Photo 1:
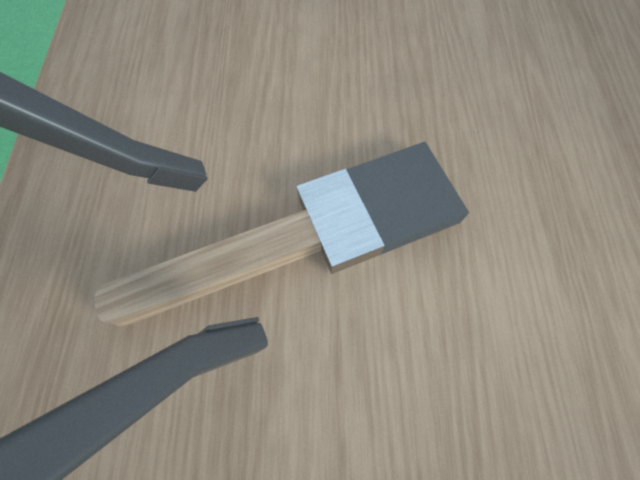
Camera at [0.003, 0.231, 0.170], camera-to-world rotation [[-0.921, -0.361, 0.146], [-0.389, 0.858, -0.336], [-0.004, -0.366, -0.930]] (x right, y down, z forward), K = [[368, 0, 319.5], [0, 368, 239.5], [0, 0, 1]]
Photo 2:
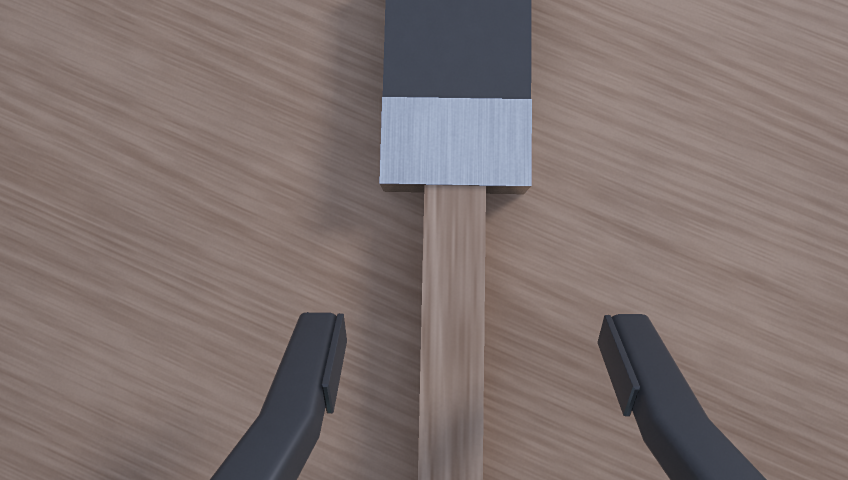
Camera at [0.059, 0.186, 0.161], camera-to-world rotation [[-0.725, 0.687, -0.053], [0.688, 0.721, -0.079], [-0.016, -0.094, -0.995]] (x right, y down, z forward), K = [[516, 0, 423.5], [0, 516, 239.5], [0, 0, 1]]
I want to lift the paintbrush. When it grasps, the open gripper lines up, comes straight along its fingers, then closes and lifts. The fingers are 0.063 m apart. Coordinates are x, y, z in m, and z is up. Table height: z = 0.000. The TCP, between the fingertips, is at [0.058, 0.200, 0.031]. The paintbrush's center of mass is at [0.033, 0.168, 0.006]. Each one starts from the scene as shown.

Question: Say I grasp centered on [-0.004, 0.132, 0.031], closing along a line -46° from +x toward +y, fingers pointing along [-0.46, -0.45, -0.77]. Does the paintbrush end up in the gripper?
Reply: No

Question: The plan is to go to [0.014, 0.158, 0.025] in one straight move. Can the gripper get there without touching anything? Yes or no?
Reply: Yes

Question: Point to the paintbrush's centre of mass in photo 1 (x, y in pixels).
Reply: [315, 229]

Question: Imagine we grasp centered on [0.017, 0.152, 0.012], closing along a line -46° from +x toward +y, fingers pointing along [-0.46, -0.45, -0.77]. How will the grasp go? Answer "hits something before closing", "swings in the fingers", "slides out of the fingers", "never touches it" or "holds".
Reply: holds

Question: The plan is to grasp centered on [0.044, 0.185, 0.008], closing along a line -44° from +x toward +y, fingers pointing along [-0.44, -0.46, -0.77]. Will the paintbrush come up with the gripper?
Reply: Yes.

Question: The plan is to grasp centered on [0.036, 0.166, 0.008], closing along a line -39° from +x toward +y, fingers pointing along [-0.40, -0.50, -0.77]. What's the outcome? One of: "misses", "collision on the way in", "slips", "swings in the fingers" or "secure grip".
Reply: secure grip
